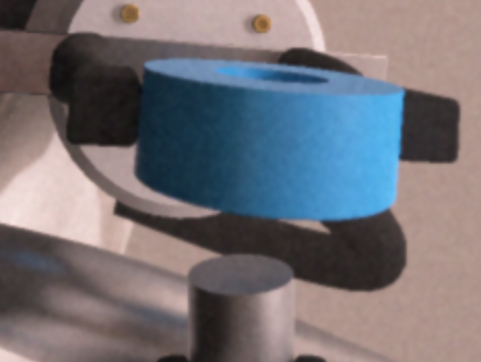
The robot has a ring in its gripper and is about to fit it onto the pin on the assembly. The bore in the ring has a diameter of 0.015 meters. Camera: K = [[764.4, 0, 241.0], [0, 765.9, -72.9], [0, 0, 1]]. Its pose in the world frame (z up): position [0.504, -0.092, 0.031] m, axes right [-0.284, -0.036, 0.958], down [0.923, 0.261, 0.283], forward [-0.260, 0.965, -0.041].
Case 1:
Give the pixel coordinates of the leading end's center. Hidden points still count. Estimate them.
(263, 181)

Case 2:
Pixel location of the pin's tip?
(240, 273)

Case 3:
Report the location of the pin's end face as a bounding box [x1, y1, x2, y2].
[188, 254, 293, 295]

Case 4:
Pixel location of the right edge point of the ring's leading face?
(392, 194)

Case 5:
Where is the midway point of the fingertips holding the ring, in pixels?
(272, 121)

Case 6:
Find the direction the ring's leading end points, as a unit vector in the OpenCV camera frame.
[-0.09, 0.99, -0.09]

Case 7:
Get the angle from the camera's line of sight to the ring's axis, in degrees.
77

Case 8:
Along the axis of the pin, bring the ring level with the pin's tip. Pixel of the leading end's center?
(264, 264)

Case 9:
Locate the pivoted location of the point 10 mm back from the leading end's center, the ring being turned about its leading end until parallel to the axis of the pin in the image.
(262, 103)

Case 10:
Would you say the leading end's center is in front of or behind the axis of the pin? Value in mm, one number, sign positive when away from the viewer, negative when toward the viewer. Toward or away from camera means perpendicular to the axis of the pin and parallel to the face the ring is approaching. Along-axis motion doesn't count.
3

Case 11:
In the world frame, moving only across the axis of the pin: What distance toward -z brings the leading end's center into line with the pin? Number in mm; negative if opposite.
3

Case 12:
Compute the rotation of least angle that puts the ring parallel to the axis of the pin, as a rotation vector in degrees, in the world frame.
[1, -6, 1]

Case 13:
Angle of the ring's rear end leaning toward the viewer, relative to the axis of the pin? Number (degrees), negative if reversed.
-1

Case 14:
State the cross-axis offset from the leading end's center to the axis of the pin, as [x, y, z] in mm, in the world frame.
[1.5, -2.8, -2.8]

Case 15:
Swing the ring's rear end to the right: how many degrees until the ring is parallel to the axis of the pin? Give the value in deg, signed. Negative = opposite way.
-6
